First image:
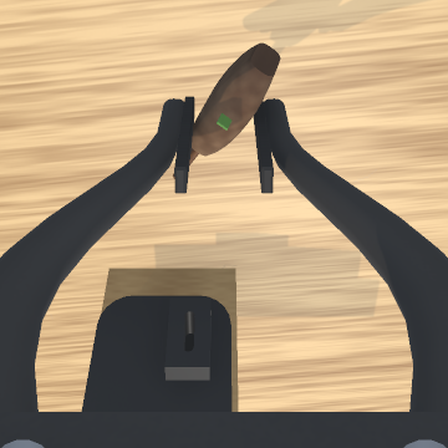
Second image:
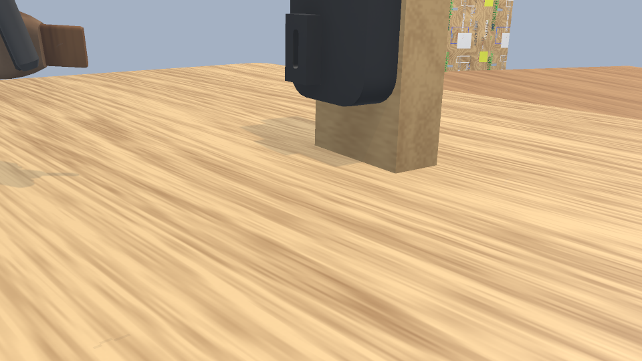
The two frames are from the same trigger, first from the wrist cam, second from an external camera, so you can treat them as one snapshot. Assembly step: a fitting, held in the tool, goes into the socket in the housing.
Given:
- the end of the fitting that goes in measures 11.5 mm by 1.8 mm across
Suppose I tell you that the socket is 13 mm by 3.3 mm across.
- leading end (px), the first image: (182, 165)
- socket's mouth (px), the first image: (189, 331)
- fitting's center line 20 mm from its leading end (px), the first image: (224, 111)
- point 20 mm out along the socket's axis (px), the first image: (187, 286)
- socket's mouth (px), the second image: (295, 49)
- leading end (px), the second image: (85, 47)
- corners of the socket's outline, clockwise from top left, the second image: (293, 29), (298, 29), (298, 69), (292, 68)
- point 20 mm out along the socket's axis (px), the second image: (242, 51)
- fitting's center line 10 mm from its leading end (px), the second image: (46, 45)
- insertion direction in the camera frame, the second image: [0.81, -0.15, 0.57]
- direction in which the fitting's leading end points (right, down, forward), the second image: [0.99, 0.03, 0.11]
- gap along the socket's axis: 67.7 mm
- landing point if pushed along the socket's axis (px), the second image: (295, 41)
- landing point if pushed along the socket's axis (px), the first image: (189, 338)

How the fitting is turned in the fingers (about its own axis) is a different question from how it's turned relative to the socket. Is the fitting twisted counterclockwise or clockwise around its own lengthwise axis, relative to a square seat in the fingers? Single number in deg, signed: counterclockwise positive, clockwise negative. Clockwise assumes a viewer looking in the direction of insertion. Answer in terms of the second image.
-18

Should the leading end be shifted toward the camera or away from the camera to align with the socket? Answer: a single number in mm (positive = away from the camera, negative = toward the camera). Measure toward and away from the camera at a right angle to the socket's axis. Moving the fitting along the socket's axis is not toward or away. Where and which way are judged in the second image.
0.1

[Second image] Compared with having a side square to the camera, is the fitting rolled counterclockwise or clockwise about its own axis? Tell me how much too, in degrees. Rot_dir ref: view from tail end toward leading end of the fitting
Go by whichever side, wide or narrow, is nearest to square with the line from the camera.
clockwise, 22°

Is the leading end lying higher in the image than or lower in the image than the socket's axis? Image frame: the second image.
higher

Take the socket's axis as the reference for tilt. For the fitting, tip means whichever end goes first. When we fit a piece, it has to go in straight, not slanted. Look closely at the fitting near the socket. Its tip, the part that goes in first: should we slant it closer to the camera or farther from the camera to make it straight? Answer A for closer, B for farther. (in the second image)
B

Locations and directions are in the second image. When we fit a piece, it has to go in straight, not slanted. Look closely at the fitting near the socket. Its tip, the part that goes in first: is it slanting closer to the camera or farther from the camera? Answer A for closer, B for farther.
A

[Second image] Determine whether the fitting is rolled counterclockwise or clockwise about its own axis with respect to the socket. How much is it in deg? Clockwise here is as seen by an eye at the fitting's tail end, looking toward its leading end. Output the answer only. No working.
clockwise, 17°

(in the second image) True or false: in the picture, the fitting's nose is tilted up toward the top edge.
False

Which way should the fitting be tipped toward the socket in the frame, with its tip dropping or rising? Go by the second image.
rising

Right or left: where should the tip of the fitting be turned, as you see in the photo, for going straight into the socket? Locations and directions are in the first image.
right

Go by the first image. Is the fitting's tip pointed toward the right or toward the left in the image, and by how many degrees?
Toward the left, 31°
